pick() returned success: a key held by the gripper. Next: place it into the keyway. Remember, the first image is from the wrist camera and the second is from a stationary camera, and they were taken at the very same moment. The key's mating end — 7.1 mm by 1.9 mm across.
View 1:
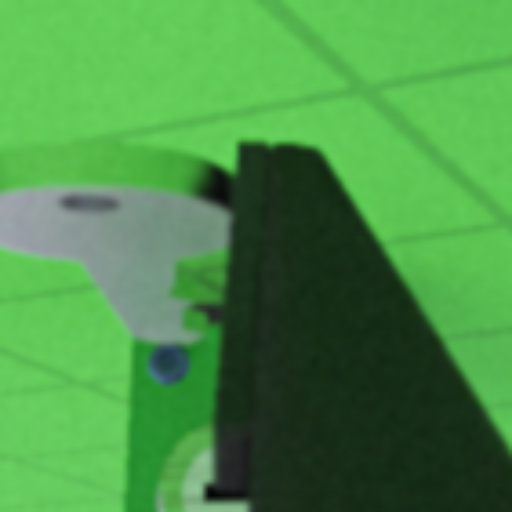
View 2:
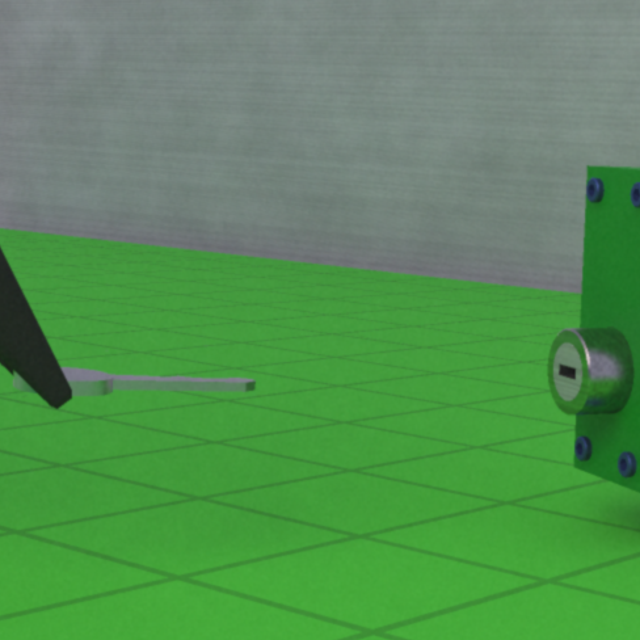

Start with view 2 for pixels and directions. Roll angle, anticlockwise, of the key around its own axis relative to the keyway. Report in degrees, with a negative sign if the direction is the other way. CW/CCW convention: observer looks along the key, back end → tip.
0
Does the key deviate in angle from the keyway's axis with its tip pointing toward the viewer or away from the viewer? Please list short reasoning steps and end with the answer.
Tip at [253, 384]
30 mm back along its center line: [109, 382]
If it were straight, that would be at [107, 389]
The difference has a component of 1.7 px toward the viewer
At about 1.33 px/mm, that's 1.7 / 1.33 = 1.3 mm
Its back end leans asin(1.3 / 30) = 2° that way, so its tip points away from the viewer
So: Away
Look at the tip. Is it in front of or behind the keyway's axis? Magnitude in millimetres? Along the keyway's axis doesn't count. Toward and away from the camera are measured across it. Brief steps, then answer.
Tip at [253, 384], keyway at [567, 371]
Gap along the axis ≈ 74.1 mm
Pushed straight in, it lands at [569, 374]
Its miss has a component of 1.6 px toward the viewer
Scale that way ≈ 2.18 px/mm
Offset = 1.6 / 2.18 = 0.7 mm
So: 0.7 mm in front
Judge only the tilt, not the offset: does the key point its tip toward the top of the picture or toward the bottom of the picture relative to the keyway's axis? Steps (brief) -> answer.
Tip at [253, 384]
30 mm back along its center line: [109, 382]
If it were straight, that would be at [107, 389]
The difference has a component of 7.3 px toward the top of the picture
At about 5.1 px/mm, that's 7.3 / 5.1 = 1.4 mm
Its back end leans asin(1.4 / 30) = 3° that way, so its tip points toward the bottom of the picture
So: Down
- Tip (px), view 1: [176, 333]
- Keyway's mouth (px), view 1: [232, 493]
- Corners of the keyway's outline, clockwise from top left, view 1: [203, 482], [262, 482], [262, 503], [202, 503]
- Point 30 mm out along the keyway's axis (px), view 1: [217, 443]
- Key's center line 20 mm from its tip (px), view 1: [144, 276]
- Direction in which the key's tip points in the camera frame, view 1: [0.05, 0.43, 0.90]
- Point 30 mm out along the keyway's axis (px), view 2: [446, 375]
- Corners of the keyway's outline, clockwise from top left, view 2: [559, 363], [576, 368], [575, 379], [559, 375]
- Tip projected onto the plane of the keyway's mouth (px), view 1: [226, 489]
